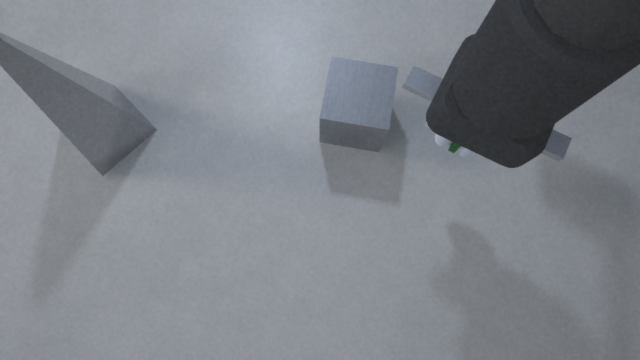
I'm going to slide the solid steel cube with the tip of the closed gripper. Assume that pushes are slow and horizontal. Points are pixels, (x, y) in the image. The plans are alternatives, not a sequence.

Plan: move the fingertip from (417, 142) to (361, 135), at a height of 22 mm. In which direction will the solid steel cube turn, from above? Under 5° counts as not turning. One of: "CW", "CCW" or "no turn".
CW

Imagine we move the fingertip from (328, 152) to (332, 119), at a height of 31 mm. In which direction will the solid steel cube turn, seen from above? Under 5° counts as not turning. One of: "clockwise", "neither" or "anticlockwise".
clockwise
